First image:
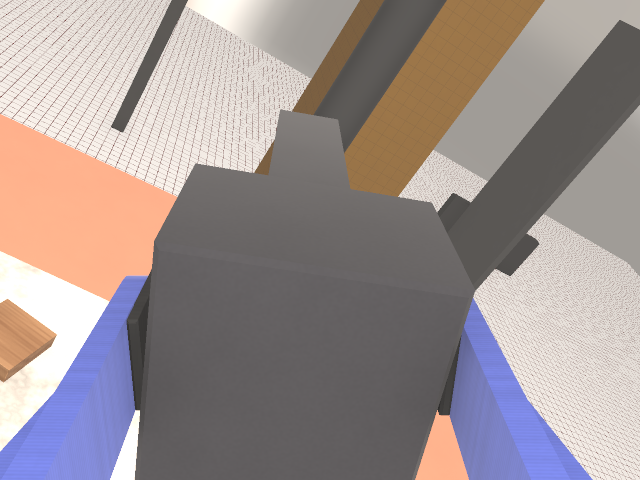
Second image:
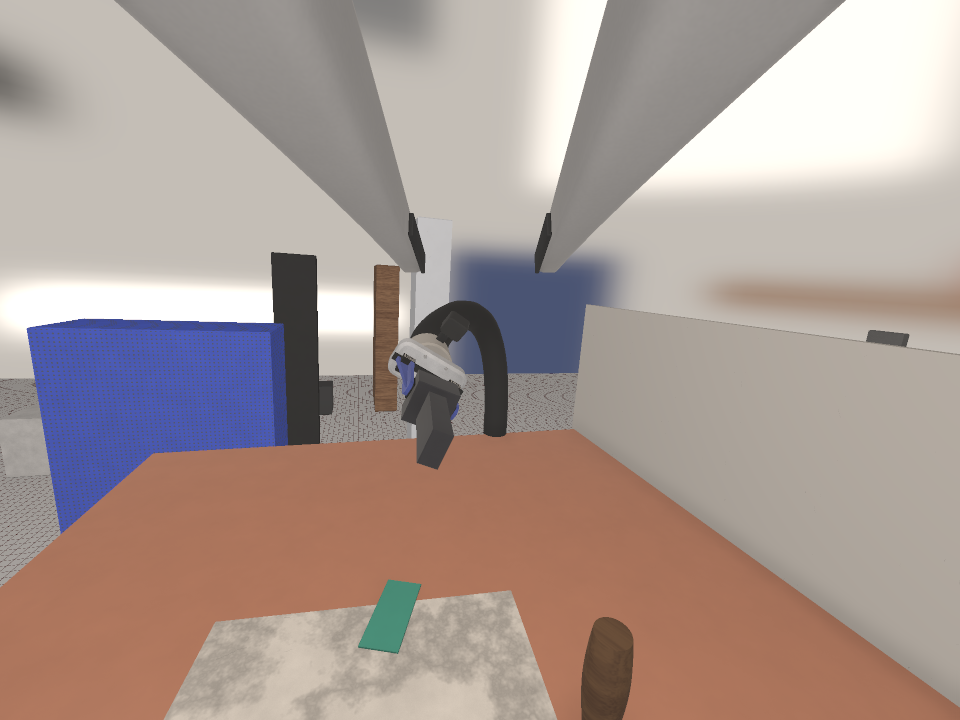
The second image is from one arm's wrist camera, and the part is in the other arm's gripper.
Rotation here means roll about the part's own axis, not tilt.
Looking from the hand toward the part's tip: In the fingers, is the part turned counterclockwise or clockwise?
clockwise
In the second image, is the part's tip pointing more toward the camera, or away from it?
toward
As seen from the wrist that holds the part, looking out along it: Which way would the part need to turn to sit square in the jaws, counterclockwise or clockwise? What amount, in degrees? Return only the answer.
8 deg counterclockwise
